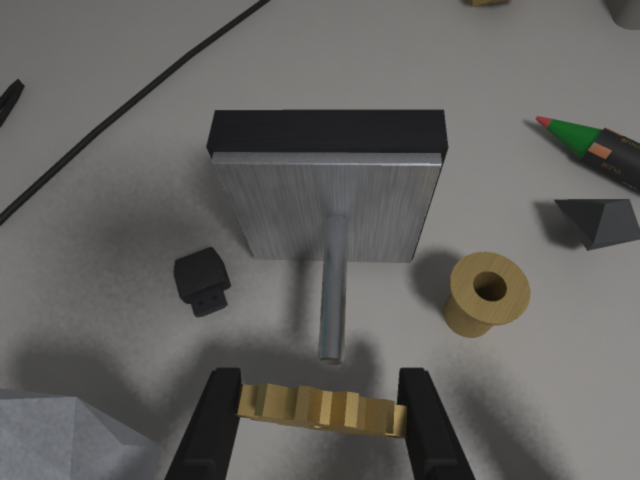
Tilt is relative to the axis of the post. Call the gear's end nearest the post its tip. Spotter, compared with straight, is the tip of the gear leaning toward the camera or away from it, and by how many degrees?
Toward the camera, 2°
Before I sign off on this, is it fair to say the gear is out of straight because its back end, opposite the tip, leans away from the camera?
Yes
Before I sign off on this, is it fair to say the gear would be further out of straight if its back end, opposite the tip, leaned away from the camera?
Yes
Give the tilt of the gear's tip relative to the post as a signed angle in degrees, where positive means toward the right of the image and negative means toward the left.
+4°
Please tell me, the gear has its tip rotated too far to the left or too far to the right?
Too far to the right.
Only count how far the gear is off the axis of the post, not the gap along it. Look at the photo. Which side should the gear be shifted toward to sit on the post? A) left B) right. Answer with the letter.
B
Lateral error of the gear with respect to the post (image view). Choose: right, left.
Left
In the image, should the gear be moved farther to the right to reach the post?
Yes
